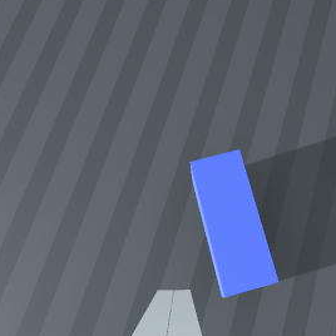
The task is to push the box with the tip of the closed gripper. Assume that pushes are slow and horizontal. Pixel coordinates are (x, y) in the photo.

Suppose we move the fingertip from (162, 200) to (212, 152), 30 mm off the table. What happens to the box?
It slides, and turns clockwise by about 25° (seen from above).
